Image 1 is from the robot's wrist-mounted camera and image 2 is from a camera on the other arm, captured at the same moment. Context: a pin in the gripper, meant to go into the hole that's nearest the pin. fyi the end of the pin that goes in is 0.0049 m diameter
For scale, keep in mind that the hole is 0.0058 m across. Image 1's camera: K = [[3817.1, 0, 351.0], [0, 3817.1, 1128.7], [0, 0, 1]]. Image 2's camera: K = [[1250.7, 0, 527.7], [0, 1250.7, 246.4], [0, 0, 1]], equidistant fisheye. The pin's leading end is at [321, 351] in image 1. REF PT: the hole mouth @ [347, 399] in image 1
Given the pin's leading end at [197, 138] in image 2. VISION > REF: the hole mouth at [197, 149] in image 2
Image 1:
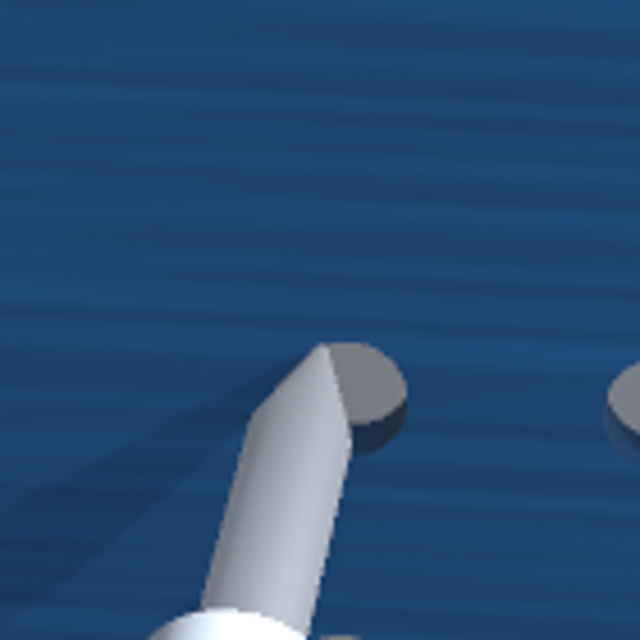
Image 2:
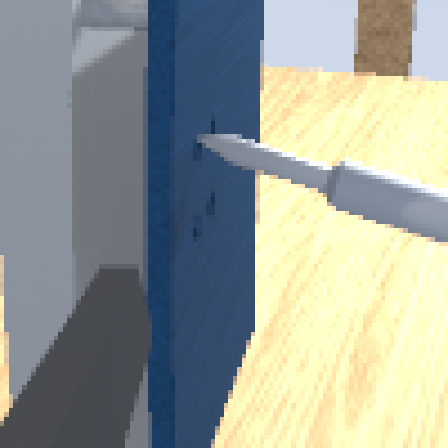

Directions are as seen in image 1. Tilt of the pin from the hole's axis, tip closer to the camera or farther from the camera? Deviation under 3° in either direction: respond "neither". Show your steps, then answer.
Tip at [321, 351]
20 mm back along its center line: [258, 601]
If it were straight, that would be at [282, 508]
The difference has a component of 100.8 px farther from the camera
At about 21.16 px/mm, that's 100.8 / 21.16 = 4.8 mm
Its back end leans asin(4.8 / 20) = 14° that way, so its tip points closer to the camera
=> closer
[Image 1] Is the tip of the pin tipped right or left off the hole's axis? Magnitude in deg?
0°
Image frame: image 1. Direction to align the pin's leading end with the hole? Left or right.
right
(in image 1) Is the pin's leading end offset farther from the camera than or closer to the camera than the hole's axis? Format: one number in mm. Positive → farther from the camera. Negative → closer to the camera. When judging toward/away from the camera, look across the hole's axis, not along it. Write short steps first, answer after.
Image 1: tip at [321, 351], hole at [347, 399]
Image 2: tip at [197, 138], hole at [197, 149]
Let g be the gap along the axis, d the offset away from image 1's camera, and s the offset to the right in image 1
s ≈ -1.8 mm
In image 1 it looks -1.9 mm out along the axis: 0.35 g + 0.94 d + 0.01 s = -1.9
In image 2 it looks -0.1 mm out along the axis: 0.98 g + 0.01 d + 0.18 s = -0.1
Solving: g = 0.2 mm, d = -2.1 mm
=> -2.1
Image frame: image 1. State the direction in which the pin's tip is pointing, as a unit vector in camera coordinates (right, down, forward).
[0.13, -0.70, 0.71]
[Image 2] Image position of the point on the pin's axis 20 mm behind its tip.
[302, 171]
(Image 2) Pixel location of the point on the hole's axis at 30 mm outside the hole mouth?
[360, 160]
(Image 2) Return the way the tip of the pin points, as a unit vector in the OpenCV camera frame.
[-0.95, -0.30, -0.11]
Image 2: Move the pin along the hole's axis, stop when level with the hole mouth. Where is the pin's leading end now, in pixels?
[196, 138]
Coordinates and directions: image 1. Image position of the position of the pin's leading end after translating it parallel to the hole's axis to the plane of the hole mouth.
[321, 350]
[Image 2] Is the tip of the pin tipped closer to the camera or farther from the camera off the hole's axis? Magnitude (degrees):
1° closer
